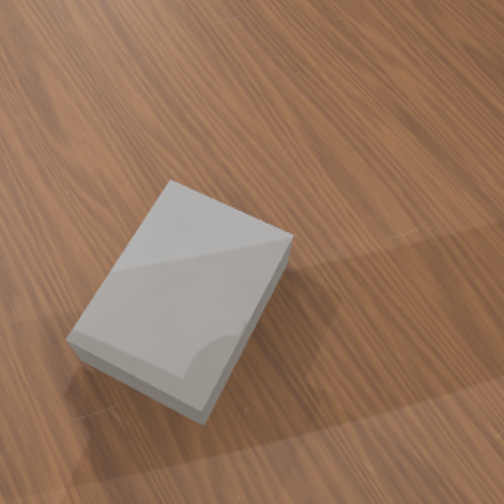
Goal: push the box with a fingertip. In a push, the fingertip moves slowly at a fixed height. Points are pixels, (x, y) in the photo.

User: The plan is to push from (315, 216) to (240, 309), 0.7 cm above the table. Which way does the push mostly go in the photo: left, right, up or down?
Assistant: down

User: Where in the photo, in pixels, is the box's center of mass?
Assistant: (186, 298)

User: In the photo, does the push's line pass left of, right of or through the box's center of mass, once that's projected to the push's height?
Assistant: Right of it

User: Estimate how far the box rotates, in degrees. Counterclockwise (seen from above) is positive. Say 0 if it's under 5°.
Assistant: -25
